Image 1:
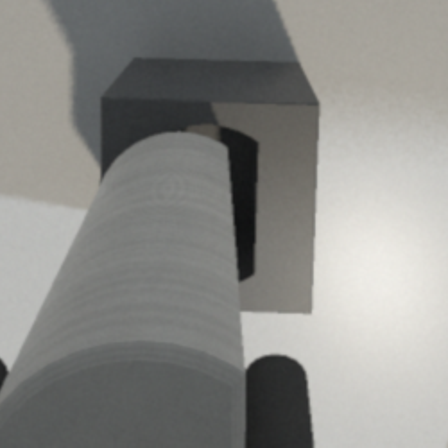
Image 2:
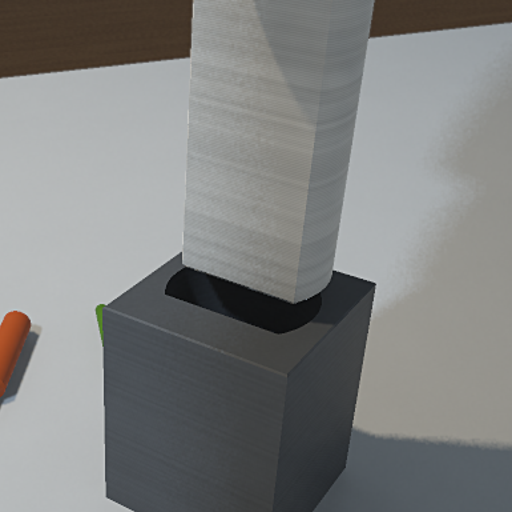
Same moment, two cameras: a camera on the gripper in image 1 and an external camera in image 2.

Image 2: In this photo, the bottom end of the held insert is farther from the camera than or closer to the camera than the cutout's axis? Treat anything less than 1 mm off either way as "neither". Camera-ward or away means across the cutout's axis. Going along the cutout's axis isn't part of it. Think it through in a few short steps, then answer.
Image 2: tip at (256, 268), cutout at (242, 294)
Image 1: tip at (179, 212), cutout at (207, 207)
Let g be the gap along the axis, d the offset away from image 2's camera, and s the offset to the right in image 2
s ≈ 2.5 mm
In image 2 it looks 5.8 mm out along the axis: 0.86 g + 0.5 d = 5.8
In image 1 it looks -5.5 mm across the axis (right is positive): -0.85 d - 0.52 s = -5.5
Solving: g = 3.9 mm, d = 4.9 mm
Answer: farther

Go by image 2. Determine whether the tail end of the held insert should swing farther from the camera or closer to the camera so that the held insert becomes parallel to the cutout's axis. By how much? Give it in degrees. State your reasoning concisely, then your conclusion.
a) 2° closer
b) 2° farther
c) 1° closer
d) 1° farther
If it were straight, the held insert would be seen about 61° from end-on
It's seen about 59° from end-on
Its tail end leans 61 - 59 = 2° closer to the camera, so its tip points farther from the camera
Answer: b

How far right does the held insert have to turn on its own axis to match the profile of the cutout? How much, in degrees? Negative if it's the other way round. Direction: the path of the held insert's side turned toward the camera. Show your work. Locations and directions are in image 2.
Across its tip, its midline runs from (197, 249) to (319, 289)
Matched to the cutout, that would run from (197, 248) to (318, 290)
So it's rolled about 1° right
Answer: -1

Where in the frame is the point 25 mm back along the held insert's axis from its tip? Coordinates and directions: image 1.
(173, 258)

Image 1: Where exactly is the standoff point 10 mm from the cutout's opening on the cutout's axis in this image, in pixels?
(205, 224)

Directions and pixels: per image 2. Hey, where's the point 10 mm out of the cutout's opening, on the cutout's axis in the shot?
(246, 253)

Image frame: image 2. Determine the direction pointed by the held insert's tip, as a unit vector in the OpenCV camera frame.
[-0.01, 0.82, 0.57]

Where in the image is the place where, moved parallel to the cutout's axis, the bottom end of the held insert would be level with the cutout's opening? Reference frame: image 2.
(254, 283)

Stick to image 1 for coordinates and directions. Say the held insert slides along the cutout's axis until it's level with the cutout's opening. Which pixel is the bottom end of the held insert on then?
(180, 206)

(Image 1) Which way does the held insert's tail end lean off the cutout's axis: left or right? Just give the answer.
right
